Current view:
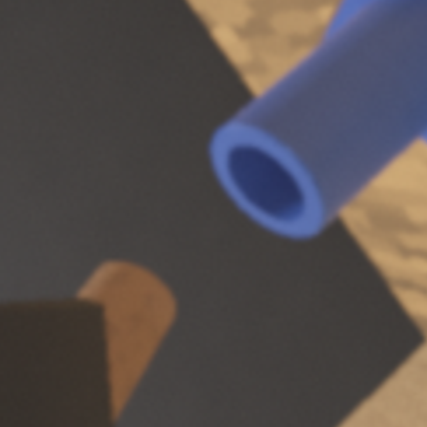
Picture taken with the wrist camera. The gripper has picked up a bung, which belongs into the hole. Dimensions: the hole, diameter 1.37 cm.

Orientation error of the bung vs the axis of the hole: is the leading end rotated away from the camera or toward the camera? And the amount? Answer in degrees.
away, 16.8 degrees

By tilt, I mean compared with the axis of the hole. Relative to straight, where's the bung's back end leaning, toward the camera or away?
It's leaning toward the camera.

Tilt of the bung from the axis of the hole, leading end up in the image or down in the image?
up
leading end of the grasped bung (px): (135, 294)
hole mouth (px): (264, 183)
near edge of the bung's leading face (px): (152, 275)
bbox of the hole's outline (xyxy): [226, 144, 305, 221]
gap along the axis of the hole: 2.59 cm
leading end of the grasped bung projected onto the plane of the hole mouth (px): (267, 176)
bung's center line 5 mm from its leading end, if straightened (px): (107, 318)
